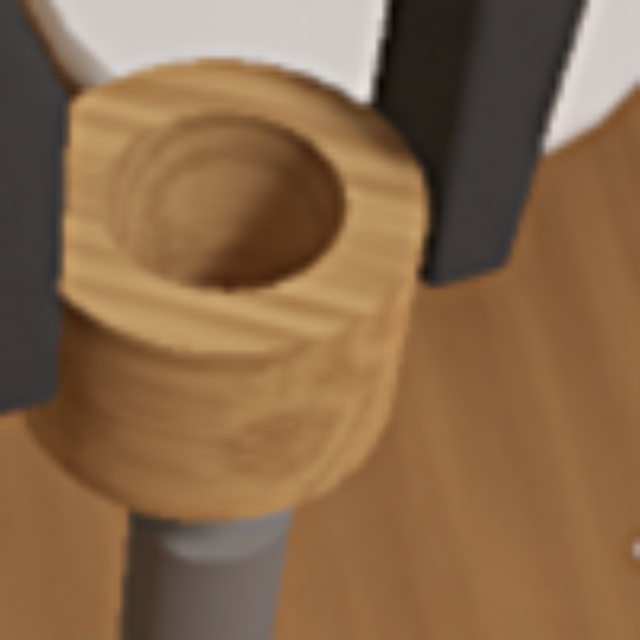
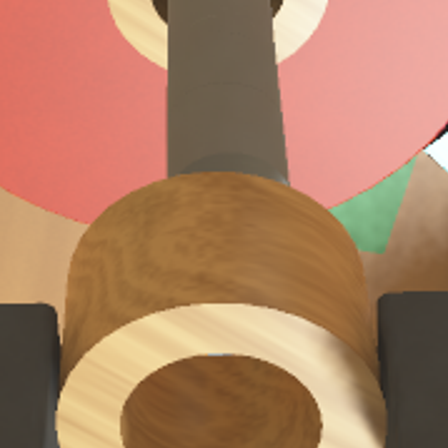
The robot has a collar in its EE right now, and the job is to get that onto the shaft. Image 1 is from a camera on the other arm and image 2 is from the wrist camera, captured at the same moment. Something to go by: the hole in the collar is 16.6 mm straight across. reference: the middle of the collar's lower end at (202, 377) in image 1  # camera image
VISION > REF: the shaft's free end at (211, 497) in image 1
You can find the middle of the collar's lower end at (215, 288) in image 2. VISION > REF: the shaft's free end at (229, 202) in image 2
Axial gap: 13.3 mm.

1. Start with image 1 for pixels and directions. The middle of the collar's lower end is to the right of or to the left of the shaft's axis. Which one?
left
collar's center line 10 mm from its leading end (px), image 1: (213, 278)
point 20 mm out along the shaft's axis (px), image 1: (235, 311)
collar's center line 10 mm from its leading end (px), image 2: (218, 365)
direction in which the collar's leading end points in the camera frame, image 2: [0.05, -0.51, 0.86]
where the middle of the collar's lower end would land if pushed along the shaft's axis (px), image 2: (211, 198)
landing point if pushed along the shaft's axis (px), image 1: (188, 497)
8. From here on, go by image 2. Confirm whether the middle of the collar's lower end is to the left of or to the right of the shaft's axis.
left
